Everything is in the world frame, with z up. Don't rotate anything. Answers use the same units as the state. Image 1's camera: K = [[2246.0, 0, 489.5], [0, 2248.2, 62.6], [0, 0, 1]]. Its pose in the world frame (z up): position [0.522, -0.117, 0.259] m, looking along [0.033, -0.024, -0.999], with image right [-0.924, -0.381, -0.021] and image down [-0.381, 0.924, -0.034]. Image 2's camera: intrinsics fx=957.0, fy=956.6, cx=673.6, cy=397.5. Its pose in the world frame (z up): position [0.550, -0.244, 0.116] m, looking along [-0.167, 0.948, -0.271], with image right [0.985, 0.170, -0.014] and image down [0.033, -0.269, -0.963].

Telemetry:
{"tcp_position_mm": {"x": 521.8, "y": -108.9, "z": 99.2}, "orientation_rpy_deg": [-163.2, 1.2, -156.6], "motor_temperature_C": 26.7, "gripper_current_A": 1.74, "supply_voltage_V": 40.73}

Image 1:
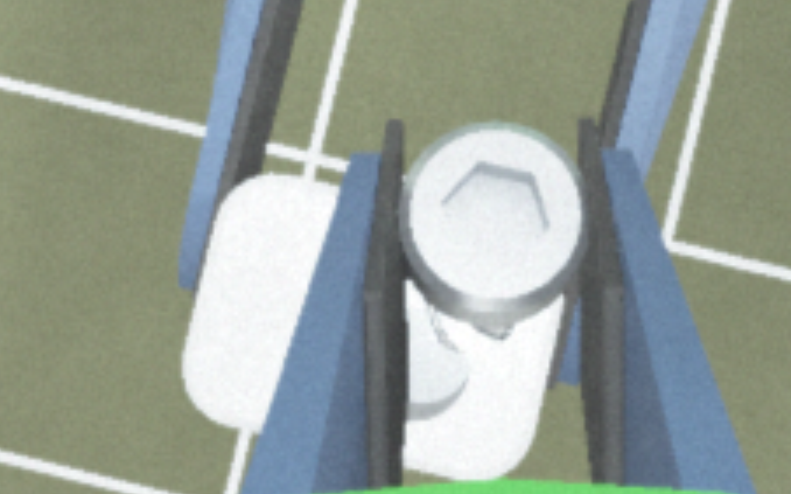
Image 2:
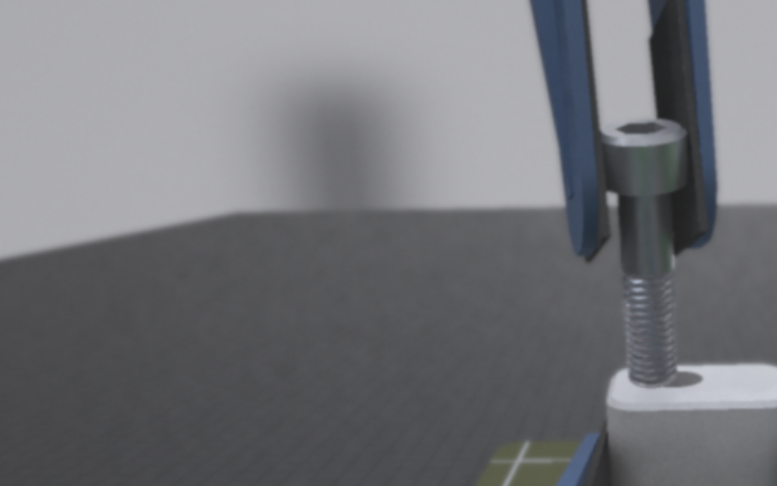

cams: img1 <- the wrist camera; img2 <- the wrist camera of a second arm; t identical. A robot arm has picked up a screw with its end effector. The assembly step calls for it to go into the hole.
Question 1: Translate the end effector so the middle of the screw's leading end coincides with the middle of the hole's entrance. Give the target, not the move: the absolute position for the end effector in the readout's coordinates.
{"x": 524.3, "y": -102.7, "z": 97.4}
